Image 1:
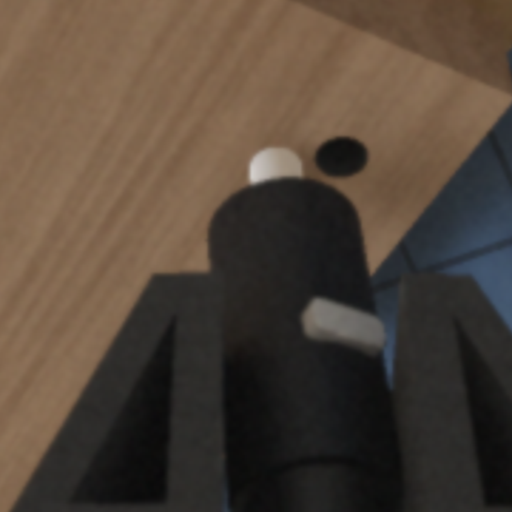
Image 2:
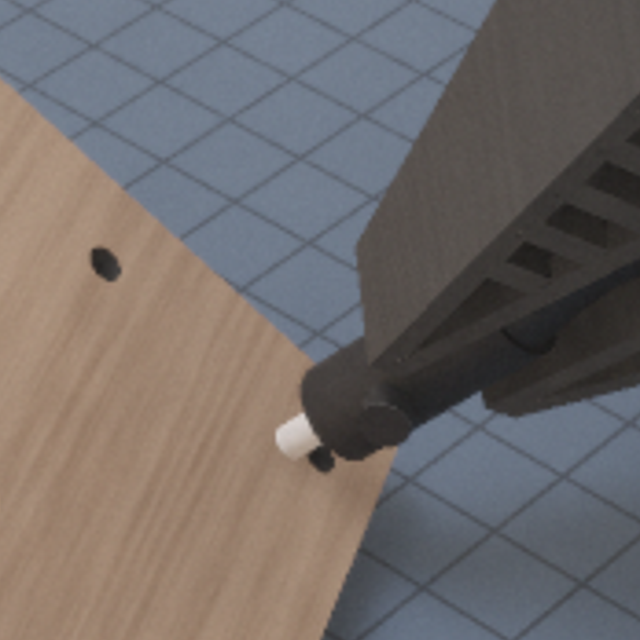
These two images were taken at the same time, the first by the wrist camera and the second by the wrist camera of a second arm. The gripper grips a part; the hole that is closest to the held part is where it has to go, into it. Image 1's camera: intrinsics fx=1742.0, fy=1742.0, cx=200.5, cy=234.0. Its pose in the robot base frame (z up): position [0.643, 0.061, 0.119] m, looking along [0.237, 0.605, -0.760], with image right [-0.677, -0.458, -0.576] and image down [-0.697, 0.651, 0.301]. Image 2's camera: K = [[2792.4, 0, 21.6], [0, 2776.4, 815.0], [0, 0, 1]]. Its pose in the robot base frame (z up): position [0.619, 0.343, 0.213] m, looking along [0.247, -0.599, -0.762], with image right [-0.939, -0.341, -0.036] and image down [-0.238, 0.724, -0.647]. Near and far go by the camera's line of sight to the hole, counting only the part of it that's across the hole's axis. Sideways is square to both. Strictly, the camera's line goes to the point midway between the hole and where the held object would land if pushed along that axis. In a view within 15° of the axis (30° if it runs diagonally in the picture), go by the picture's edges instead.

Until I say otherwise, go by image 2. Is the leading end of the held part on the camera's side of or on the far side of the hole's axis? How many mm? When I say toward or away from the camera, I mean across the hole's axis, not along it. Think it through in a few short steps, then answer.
Image 2: tip at (288, 443), hole at (320, 456)
Image 1: tip at (275, 165), hole at (341, 157)
Let g be the gap along the axis, d the offset away from image 2's camera, and s the offset downward in image 2
s ≈ -3.0 mm
In image 2 it looks -2.0 mm out along the axis: 0.78 g + 0.63 d = -2.0
In image 1 it looks 0.2 mm out along the axis: 0.65 g - 0.42 d + 0.63 s = 0.2
Solving: g = 0.6 mm, d = -4.0 mm
=> camera's side, 4.0 mm
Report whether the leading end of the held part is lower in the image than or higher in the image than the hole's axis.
higher
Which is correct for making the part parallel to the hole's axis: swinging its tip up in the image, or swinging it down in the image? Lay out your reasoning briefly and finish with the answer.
Tip at (288, 443)
10 mm back along its center line: (357, 401)
If it were straight, that would be at (353, 399)
The difference has a component of 4.0 px down in the image
At about 9.89 px/mm, that's 4.0 / 9.89 = 0.4 mm
Its rear end leans asin(0.4 / 10) = 2° that way, so its tip points up in the image
=> down
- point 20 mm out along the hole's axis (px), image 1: (358, 356)
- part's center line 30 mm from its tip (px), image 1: (316, 489)
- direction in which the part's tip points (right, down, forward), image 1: [-0.05, -0.68, 0.73]
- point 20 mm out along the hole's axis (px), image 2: (452, 368)
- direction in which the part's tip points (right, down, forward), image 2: [-0.62, 0.32, 0.71]
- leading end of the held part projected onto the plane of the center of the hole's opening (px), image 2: (284, 445)
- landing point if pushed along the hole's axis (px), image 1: (275, 160)
